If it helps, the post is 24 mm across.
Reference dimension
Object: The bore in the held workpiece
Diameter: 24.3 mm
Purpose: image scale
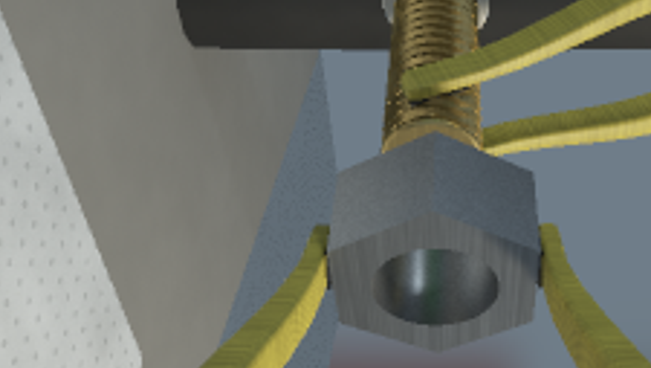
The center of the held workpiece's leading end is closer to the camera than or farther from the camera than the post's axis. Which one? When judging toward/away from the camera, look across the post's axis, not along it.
closer
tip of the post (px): [431, 159]
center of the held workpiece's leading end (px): [437, 208]
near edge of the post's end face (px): [432, 125]
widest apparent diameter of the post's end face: 94 px
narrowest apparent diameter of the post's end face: 67 px
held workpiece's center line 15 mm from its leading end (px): [436, 266]
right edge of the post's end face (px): [478, 161]
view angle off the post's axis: 45°
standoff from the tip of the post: 21.9 mm
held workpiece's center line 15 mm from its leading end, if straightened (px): [436, 266]
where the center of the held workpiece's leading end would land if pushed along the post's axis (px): [439, 136]
